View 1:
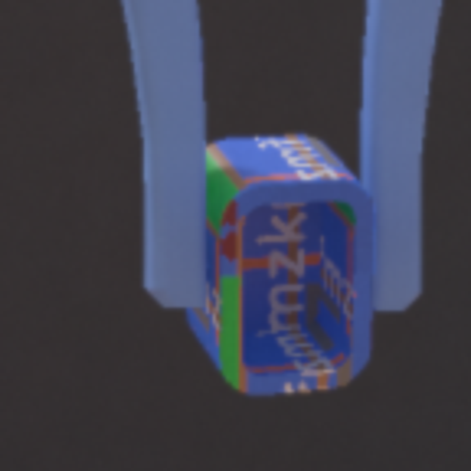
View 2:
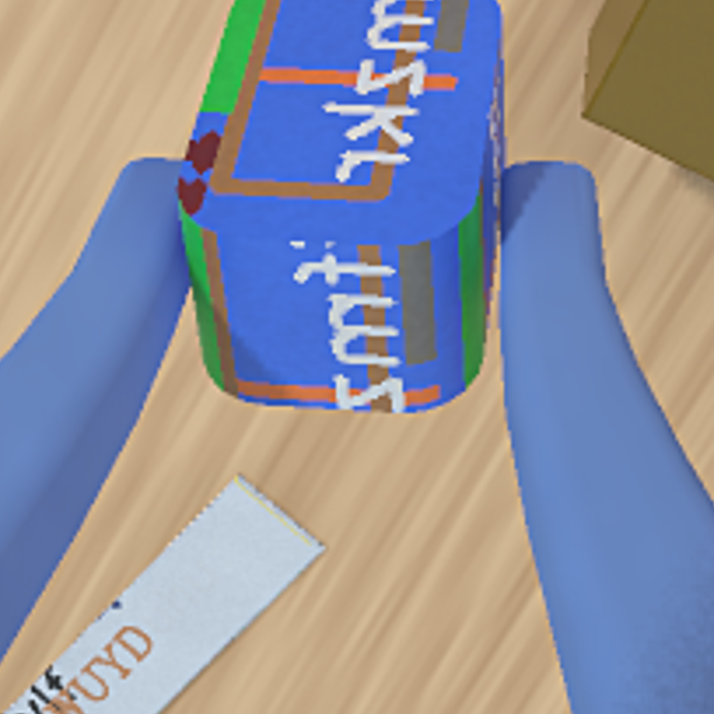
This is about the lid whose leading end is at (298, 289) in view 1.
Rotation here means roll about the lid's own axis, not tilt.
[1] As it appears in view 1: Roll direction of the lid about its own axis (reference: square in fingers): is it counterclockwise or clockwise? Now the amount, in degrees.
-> 5° counterclockwise
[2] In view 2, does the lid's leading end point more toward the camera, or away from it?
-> Away
